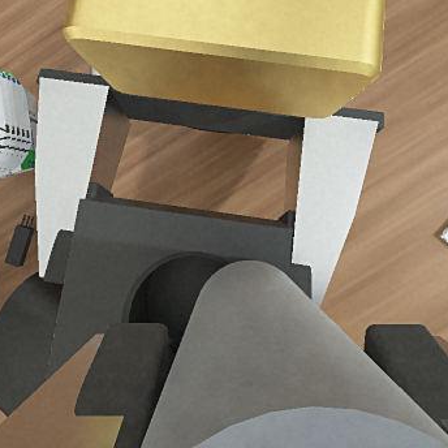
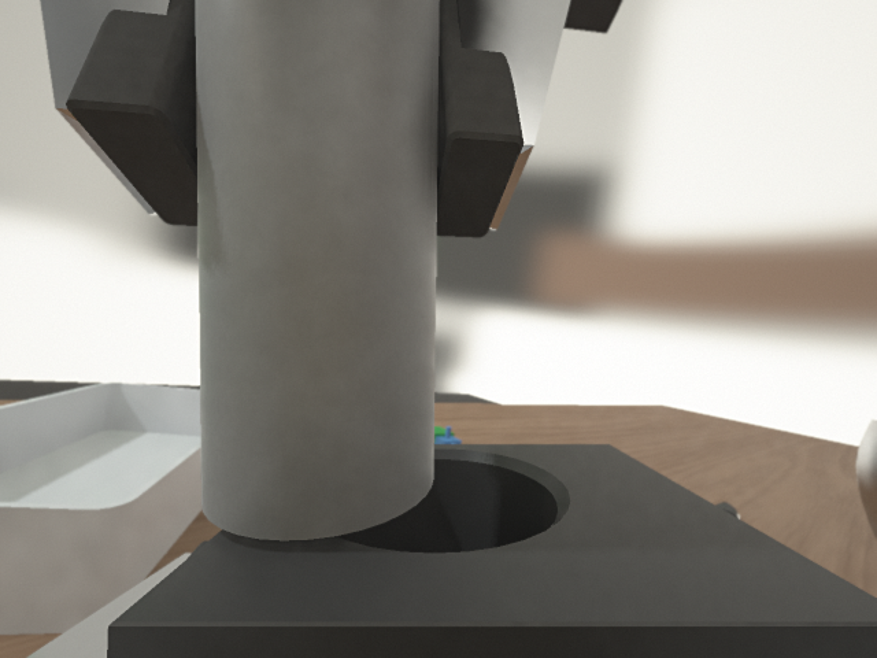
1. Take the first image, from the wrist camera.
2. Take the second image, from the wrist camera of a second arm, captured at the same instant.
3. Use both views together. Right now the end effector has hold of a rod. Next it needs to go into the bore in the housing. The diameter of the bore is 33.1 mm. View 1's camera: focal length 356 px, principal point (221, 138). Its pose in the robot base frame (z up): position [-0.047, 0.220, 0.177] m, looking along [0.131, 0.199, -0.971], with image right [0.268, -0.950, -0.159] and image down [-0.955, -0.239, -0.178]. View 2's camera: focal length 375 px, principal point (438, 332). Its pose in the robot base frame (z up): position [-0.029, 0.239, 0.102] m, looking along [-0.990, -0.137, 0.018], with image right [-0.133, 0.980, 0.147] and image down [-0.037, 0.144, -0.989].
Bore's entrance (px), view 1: (191, 324)
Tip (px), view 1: (250, 319)
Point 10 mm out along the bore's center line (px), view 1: (187, 341)
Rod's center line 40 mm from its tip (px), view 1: (267, 400)
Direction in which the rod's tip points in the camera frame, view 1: [0.02, 0.22, 0.98]
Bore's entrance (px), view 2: (436, 483)
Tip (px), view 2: (327, 477)
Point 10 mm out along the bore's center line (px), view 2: (436, 412)
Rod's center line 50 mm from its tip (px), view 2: (327, 89)
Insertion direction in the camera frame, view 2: [0.00, 1.00, -0.04]
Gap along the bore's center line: 2.2 mm
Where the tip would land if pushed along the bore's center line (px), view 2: (327, 494)
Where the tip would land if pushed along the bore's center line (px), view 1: (249, 316)
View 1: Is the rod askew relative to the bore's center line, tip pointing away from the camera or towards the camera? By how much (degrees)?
Away, 4°
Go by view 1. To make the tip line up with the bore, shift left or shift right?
Left
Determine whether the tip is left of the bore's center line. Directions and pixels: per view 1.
No
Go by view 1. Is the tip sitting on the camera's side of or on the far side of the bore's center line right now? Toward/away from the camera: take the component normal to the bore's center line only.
Camera's side
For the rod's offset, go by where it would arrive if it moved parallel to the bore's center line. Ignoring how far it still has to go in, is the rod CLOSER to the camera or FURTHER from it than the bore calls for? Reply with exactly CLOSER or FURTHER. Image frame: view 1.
CLOSER
